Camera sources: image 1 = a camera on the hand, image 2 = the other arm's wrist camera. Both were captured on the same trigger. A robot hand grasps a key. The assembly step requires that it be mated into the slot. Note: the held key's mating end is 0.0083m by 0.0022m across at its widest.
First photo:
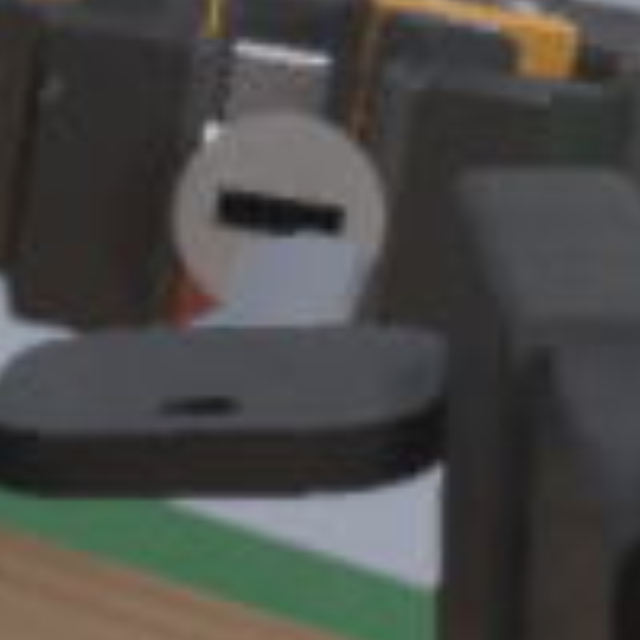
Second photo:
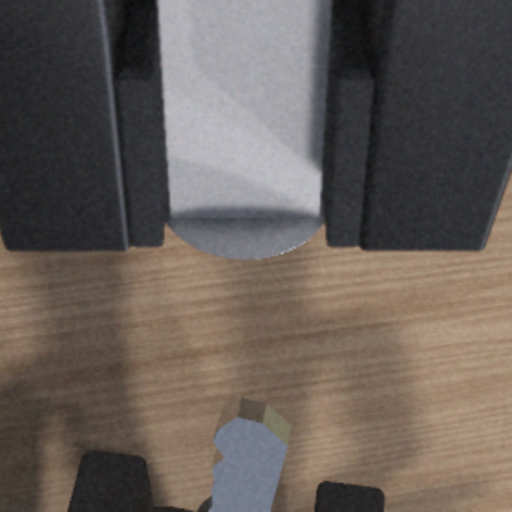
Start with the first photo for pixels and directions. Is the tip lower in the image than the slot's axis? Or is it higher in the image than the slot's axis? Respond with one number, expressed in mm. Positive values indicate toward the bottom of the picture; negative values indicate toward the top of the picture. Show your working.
Tip at (299, 253), slot at (279, 216)
Gap along the axis ≈ 28.8 mm
Pushed straight in, it lands at (292, 199)
Its miss has a component of 17.3 px toward the top of the picture
Scale that way ≈ 14.58 px/mm
Offset = 17.3 / 14.58 = 1.2 mm
So: -1.2
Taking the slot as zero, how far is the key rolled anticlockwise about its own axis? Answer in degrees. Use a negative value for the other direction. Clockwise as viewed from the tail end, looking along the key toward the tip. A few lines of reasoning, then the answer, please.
Across its tip, its midline runs from (278, 253) to (320, 252)
Matched to the slot, that would run from (279, 249) to (320, 256)
So it's rolled about 12° anticlockwise
So: 12
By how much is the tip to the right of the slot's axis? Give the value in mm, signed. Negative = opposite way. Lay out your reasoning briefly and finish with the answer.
Tip at (299, 253), slot at (279, 216)
Gap along the axis ≈ 28.8 mm
Pushed straight in, it lands at (292, 199)
Its miss has a component of 12.9 px to the right
Scale that way ≈ 14.64 px/mm
Offset = 12.9 / 14.64 = 0.9 mm
So: 0.9
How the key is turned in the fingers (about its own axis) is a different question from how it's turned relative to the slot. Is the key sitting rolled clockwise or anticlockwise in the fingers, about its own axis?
anticlockwise
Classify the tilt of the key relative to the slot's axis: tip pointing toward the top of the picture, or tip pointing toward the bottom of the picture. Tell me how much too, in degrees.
up, 4 degrees
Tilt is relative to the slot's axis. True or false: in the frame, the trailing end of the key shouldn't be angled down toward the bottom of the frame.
True
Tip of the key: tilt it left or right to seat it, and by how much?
Left by 7°
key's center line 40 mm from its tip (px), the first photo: (215, 413)
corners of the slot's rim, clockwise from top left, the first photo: (219, 186), (346, 207), (339, 246), (212, 225)
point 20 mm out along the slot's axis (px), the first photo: (282, 254)
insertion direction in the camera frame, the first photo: [0.03, -0.19, 0.98]
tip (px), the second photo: (252, 410)
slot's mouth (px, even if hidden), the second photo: (245, 191)
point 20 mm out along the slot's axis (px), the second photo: (245, 342)
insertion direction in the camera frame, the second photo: [0.00, -0.76, -0.64]
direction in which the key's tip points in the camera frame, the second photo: [0.10, -0.70, -0.70]
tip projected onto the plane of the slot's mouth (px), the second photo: (253, 203)
